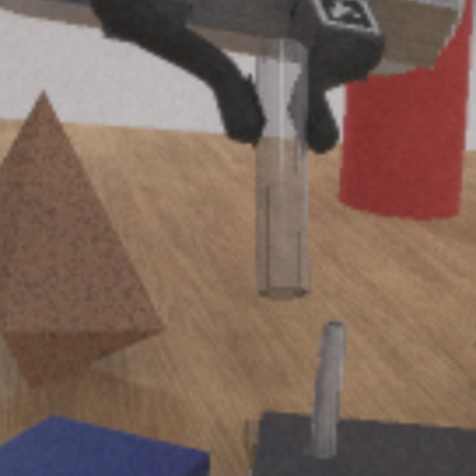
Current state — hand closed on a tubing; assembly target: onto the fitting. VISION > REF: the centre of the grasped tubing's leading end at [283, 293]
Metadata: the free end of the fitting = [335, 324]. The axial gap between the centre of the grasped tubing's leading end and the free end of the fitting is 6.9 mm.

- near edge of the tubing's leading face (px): [281, 287]
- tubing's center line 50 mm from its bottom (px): [280, 65]
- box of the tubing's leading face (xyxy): [256, 287, 309, 299]
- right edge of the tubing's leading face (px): [309, 293]
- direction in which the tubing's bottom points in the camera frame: [0.04, 0.96, -0.27]
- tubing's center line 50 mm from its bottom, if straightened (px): [308, 45]
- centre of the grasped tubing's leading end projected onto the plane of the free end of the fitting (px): [279, 325]
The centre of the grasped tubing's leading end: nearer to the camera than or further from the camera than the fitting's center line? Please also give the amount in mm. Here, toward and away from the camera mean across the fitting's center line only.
Can't tell exactly from this view: probably between 7.0 mm nearer and 4.0 mm further. I'd look again from closer, or from another side.
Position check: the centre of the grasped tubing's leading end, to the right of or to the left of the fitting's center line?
left
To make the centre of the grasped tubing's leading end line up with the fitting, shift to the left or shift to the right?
right
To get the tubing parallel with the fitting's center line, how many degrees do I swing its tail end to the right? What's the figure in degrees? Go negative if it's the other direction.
6.9
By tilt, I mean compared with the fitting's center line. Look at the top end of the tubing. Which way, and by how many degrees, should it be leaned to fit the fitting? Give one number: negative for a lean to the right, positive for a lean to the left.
-6.9°
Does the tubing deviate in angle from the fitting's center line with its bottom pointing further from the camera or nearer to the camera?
nearer
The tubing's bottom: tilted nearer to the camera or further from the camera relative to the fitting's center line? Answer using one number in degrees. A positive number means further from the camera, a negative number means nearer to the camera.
-29.2
